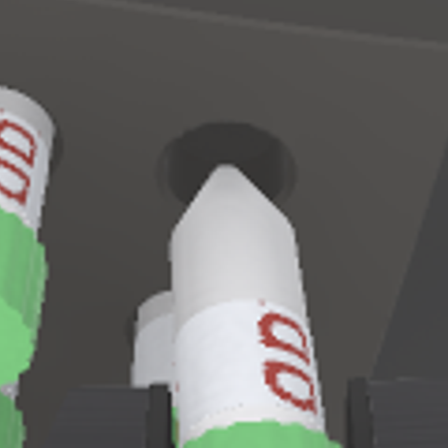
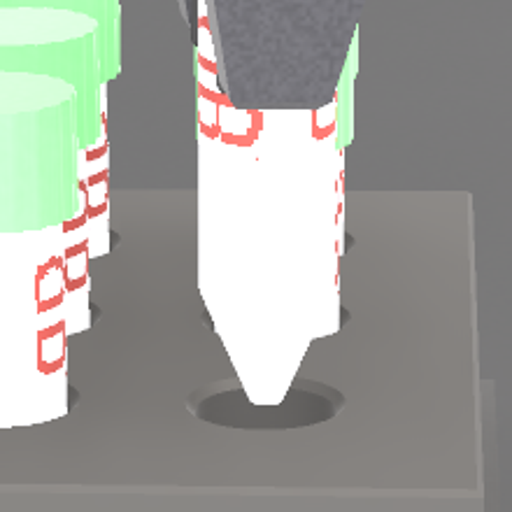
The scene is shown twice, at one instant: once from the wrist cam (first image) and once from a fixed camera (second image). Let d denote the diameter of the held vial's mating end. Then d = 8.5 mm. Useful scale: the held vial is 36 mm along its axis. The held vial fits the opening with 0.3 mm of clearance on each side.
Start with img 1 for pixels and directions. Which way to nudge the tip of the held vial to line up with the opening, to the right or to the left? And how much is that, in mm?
0 mm
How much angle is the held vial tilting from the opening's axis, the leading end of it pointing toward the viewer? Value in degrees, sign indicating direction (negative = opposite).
0
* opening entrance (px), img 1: [226, 175]
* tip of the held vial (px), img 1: [226, 176]
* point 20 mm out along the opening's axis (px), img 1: [225, 371]
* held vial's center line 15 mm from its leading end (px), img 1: [239, 318]
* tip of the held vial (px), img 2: [266, 398]
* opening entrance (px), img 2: [265, 402]
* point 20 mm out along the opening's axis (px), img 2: [263, 101]
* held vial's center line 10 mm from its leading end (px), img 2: [266, 253]
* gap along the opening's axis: 0 mm
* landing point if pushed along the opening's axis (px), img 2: [266, 402]
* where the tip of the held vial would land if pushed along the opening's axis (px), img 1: [226, 174]
